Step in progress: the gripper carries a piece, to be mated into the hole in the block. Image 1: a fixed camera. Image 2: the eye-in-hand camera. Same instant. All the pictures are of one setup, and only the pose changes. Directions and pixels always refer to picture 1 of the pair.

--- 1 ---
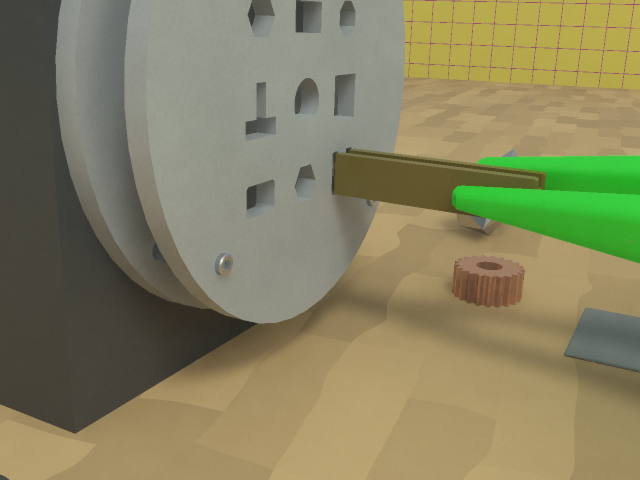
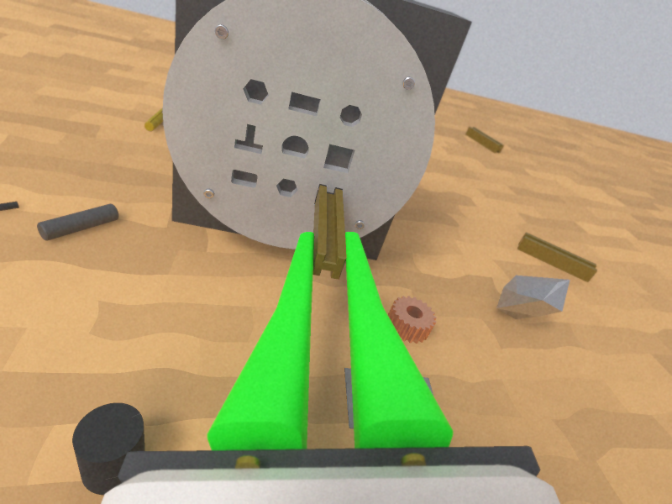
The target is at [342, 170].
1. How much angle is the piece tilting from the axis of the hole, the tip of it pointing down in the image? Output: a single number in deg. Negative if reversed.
0
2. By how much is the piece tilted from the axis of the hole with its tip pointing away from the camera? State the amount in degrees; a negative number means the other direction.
0
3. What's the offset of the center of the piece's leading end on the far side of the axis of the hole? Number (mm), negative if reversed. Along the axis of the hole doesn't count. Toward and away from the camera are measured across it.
0
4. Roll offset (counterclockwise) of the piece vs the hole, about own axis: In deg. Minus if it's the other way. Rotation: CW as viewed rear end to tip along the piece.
0
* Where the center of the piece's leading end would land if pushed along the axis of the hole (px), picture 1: [342, 170]
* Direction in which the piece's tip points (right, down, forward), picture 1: [-0.87, -0.17, 0.46]

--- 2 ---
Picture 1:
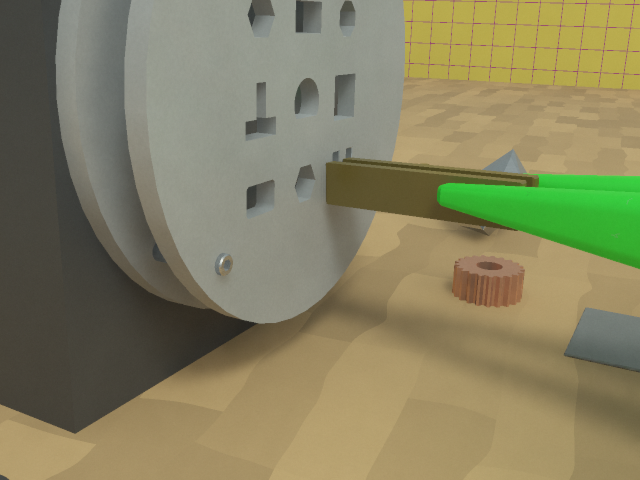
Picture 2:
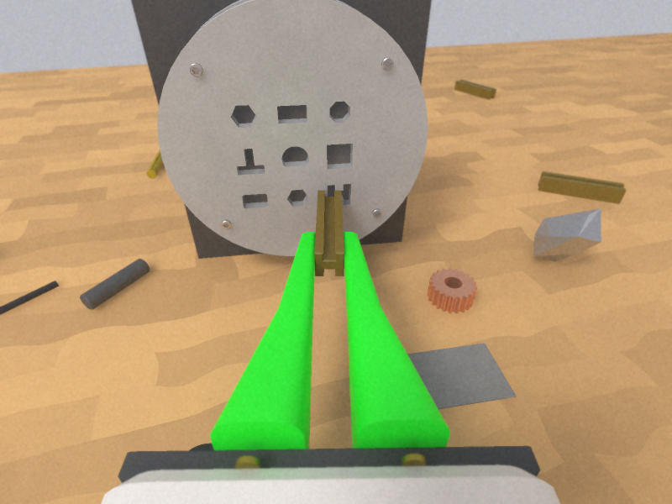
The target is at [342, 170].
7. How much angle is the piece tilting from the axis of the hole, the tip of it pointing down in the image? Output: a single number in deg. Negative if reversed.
+1
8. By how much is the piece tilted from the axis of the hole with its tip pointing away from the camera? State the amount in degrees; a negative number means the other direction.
+8
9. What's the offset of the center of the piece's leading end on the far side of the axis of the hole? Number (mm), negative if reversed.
-5
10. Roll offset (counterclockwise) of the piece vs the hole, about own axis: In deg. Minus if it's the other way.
0
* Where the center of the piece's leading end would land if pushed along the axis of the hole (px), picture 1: [333, 179]
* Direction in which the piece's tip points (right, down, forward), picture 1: [-0.81, -0.14, 0.57]

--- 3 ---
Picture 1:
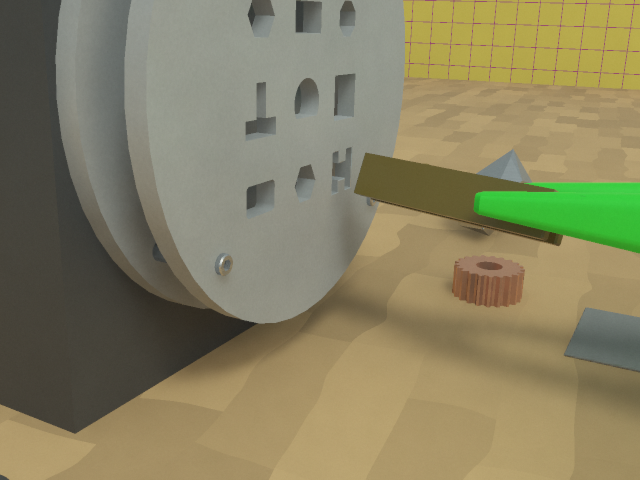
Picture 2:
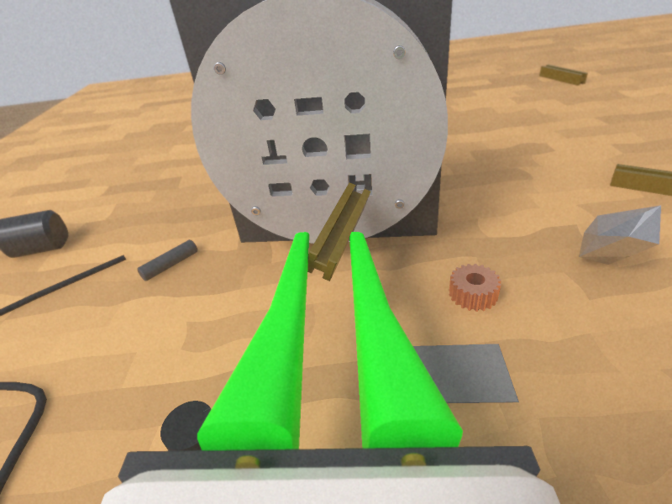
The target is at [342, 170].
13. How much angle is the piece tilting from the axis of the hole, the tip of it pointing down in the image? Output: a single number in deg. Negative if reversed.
-4
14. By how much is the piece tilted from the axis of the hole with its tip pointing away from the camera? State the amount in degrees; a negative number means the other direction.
+13
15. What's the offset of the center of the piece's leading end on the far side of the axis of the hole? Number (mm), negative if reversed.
-1
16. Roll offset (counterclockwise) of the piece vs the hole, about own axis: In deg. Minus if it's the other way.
-21
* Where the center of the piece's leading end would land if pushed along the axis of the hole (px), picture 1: [339, 173]
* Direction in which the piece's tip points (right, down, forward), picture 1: [-0.74, -0.23, 0.63]

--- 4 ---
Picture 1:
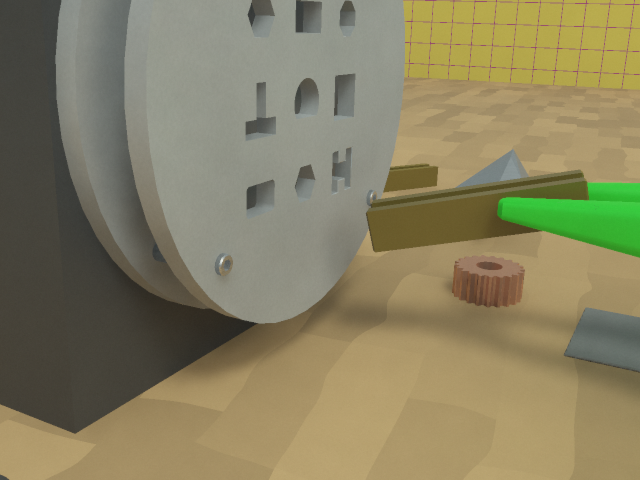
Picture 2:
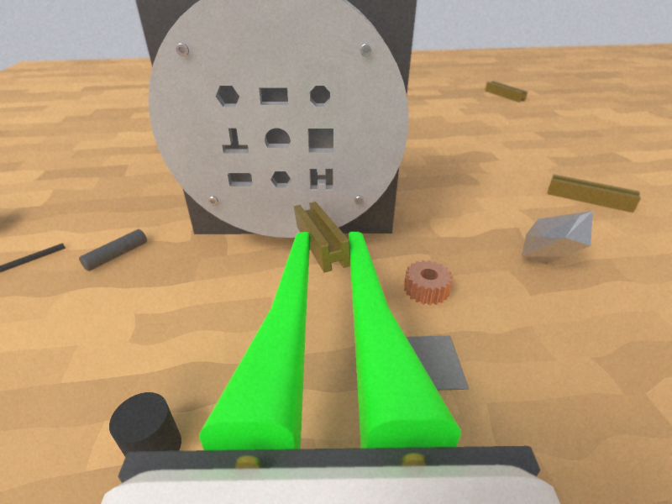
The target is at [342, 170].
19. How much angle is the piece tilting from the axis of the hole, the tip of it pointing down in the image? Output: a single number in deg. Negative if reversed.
+17
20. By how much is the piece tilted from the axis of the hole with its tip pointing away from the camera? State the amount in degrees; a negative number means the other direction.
-12
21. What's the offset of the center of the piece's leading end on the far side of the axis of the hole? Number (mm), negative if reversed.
-4
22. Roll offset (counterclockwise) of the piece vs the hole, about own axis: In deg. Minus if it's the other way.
+5
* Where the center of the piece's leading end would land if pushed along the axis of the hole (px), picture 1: [327, 218]
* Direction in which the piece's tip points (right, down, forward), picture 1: [-0.95, 0.13, 0.27]

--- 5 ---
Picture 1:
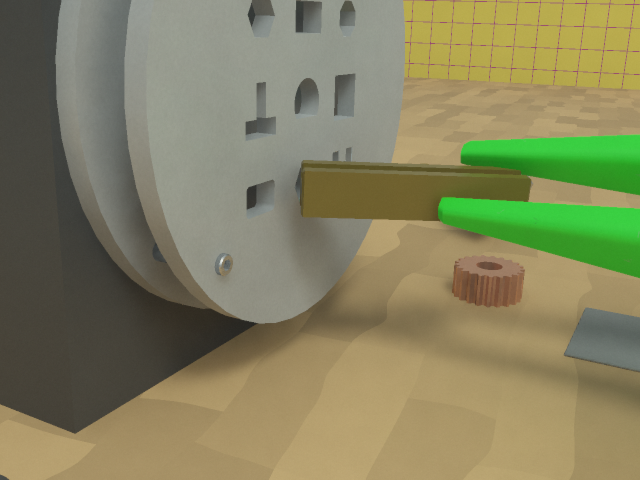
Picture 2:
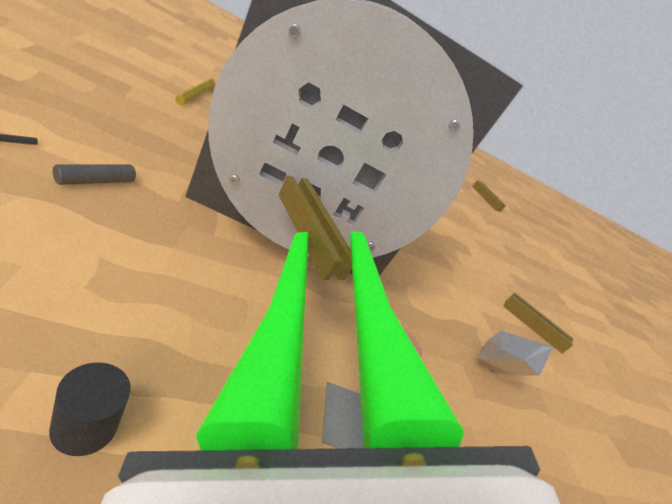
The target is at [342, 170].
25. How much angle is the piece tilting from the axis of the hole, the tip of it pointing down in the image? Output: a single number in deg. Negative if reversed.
+6
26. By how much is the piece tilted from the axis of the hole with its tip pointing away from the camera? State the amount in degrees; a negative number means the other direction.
-32
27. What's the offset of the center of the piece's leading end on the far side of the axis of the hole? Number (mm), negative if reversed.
-30
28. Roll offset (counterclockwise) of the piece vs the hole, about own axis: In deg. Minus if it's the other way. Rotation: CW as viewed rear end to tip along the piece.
+2
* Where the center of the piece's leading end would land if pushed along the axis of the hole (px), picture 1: [284, 185]
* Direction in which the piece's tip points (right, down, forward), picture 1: [-1.00, -0.03, -0.08]
